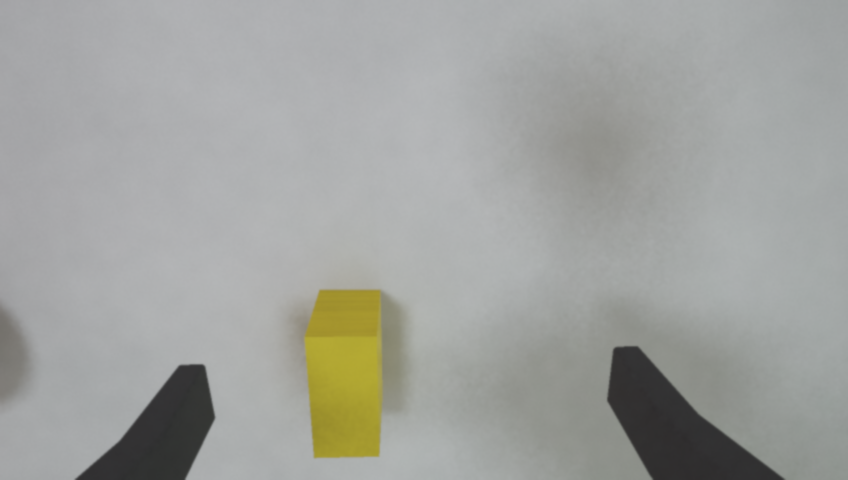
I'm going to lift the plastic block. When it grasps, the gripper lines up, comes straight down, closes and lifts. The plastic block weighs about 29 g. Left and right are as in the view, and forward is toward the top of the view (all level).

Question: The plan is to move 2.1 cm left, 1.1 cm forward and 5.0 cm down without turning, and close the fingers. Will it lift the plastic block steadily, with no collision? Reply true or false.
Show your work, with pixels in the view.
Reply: Open fingertips: (191, 273) and (499, 262)
Their height above the table: 0.8 cm
Way in: clear.
Between the pads: nothing. They close 0.3 cm to the side of it.
Answer: false
